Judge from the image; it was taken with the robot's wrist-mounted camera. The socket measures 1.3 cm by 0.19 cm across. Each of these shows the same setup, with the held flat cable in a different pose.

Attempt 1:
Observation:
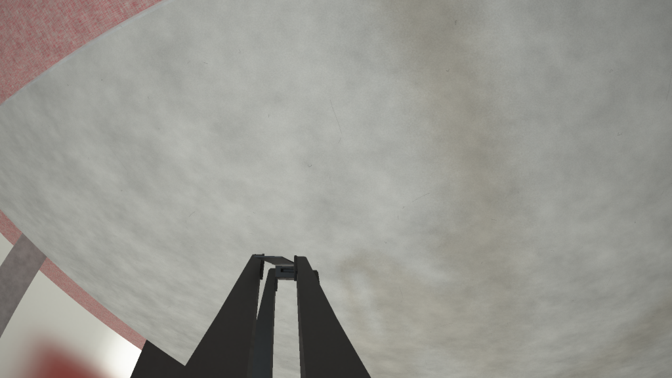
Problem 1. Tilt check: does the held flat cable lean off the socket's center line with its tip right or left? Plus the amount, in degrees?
right, 8°
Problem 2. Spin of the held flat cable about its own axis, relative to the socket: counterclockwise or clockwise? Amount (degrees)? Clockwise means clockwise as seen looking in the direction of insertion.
0°
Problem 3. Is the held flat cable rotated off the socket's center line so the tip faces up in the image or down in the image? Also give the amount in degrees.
up, 1°

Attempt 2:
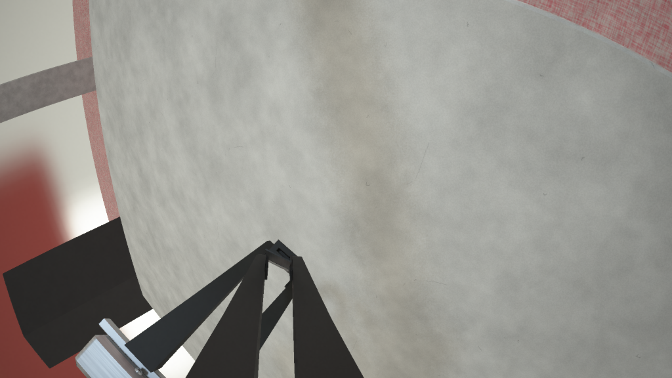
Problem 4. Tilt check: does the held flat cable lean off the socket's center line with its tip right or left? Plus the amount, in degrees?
0°
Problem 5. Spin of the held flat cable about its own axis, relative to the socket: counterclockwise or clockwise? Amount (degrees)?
counterclockwise, 15°
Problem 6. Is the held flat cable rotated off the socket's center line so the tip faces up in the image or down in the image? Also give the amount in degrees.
down, 1°
